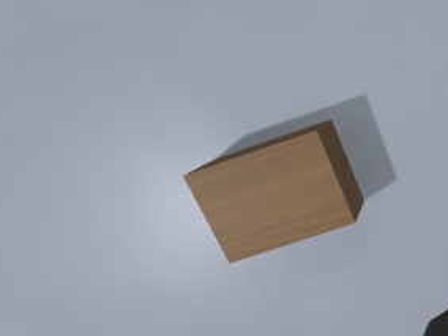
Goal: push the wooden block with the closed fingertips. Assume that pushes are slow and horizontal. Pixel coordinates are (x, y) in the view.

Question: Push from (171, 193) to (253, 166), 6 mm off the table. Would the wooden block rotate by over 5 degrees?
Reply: Yes.

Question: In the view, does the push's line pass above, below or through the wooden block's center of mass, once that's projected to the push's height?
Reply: Above it

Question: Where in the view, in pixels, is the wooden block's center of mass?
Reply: (282, 189)
